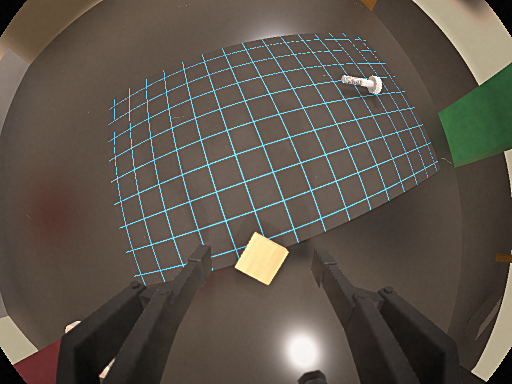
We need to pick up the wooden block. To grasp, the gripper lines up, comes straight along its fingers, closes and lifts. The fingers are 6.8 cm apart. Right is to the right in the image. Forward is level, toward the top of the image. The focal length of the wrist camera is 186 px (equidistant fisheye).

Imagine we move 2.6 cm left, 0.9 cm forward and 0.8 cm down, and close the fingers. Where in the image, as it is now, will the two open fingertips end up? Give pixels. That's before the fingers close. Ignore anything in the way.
(180, 241) and (273, 246)

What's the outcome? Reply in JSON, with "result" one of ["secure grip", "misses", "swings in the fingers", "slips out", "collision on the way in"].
{"result": "collision on the way in"}

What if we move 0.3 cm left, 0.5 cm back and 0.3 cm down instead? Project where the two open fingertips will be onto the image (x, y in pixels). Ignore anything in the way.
(208, 263) and (306, 266)

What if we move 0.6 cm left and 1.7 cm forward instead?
(202, 233) and (304, 236)

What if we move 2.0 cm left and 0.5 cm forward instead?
(183, 248) and (282, 254)

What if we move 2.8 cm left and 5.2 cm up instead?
(130, 273) and (280, 292)

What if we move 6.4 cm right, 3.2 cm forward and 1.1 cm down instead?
(303, 211) and (380, 211)

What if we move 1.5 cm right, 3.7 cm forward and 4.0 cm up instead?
(222, 198) and (363, 201)
